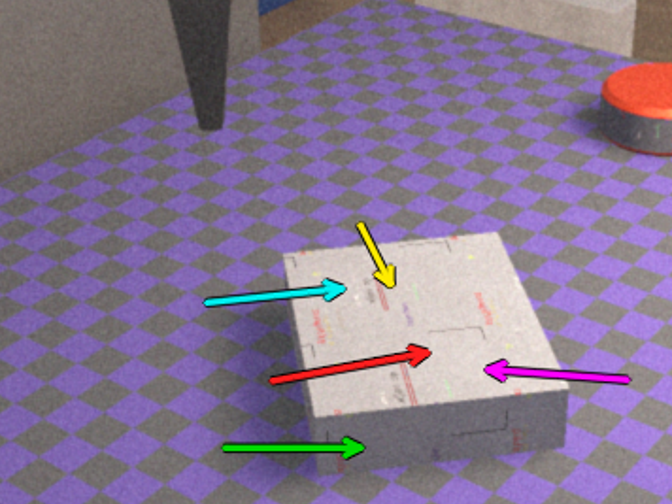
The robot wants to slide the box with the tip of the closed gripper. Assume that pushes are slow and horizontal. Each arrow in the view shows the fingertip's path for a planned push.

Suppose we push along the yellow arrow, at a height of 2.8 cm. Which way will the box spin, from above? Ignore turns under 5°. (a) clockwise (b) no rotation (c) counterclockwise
b
